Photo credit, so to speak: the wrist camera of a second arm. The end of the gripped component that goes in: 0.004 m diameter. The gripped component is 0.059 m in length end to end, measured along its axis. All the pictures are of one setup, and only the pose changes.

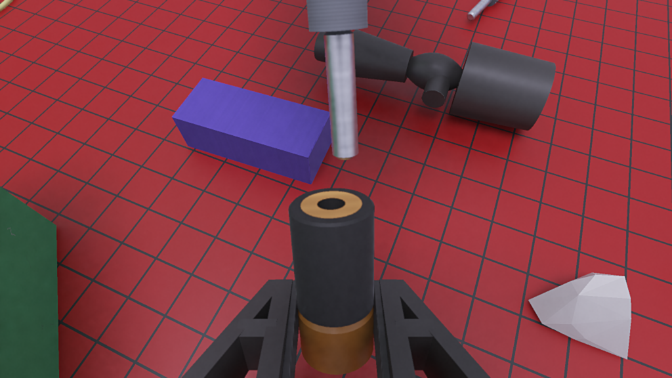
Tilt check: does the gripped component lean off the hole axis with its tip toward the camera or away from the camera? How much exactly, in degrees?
away, 2°
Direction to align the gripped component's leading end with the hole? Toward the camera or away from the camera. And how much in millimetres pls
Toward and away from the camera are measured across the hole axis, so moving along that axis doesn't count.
toward, 0.5 mm
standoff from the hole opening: 7.7 mm

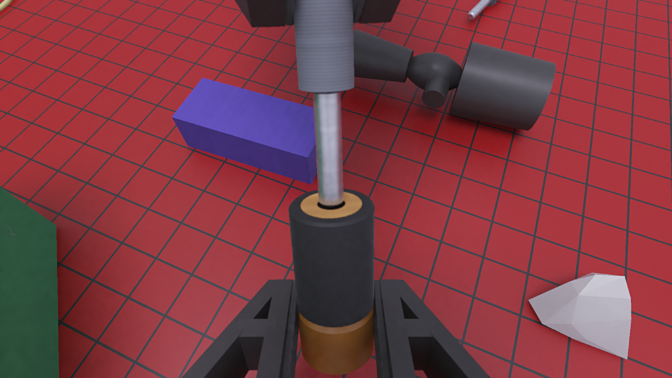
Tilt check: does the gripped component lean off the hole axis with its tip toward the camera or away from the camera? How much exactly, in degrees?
0°
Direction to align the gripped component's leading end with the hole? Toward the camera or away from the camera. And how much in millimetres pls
0.0 mm
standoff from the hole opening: 0.2 mm

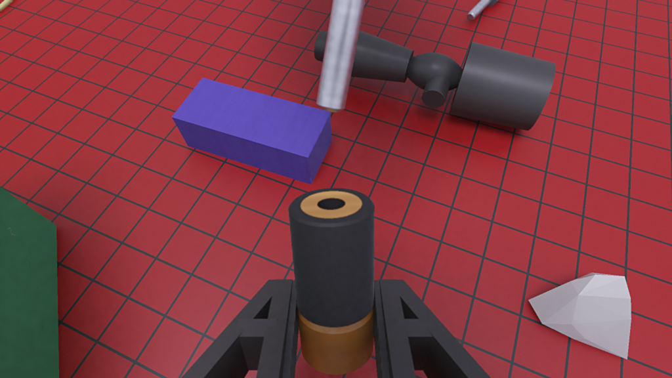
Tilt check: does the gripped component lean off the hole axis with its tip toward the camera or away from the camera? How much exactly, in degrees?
toward, 3°
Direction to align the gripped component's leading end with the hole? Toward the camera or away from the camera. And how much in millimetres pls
away, 2.4 mm
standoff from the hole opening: 15.5 mm

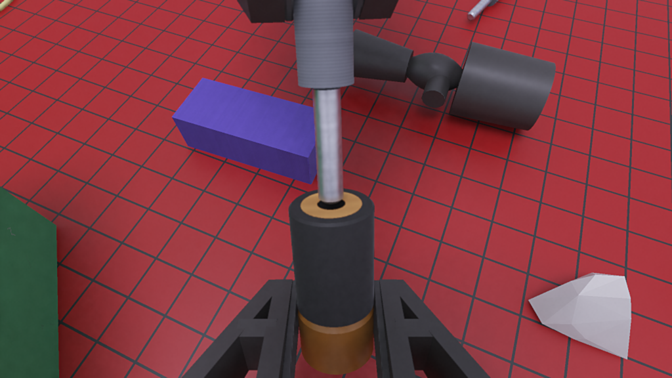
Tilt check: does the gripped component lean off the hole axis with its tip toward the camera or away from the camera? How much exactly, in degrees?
0°
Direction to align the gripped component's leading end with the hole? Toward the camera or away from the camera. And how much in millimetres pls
0.0 mm
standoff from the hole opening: 0.7 mm

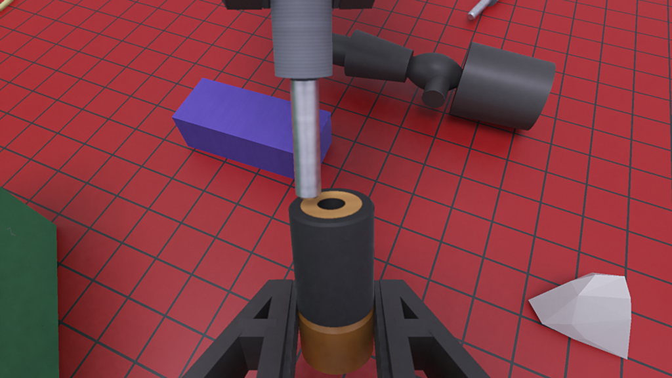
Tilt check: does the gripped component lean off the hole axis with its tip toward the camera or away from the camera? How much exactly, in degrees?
toward, 1°
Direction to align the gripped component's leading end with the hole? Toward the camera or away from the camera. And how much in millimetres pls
away, 1.2 mm
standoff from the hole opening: 2.1 mm

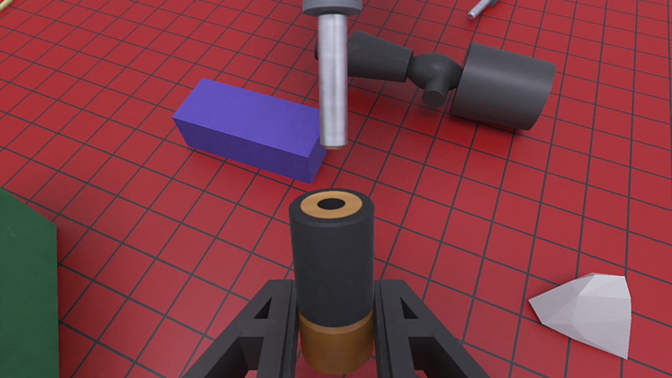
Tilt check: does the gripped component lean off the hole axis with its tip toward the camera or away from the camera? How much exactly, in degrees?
toward, 9°
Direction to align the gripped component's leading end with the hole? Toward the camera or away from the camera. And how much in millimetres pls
away, 2.1 mm
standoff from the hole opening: 9.9 mm

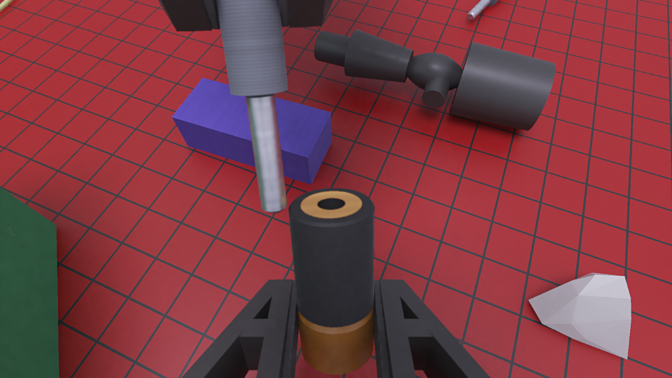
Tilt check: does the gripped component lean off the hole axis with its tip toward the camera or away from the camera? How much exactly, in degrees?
toward, 1°
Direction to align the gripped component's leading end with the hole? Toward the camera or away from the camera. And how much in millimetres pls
away, 0.9 mm
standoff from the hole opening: 0.2 mm

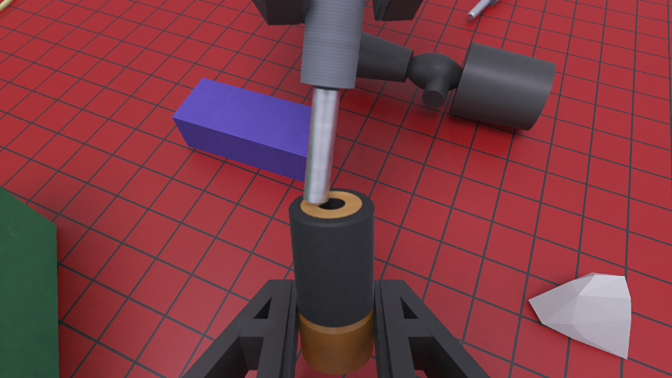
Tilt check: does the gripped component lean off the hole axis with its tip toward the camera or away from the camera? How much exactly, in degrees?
toward, 4°
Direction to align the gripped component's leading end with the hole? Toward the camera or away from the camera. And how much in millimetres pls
away, 0.3 mm
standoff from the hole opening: 0.6 mm
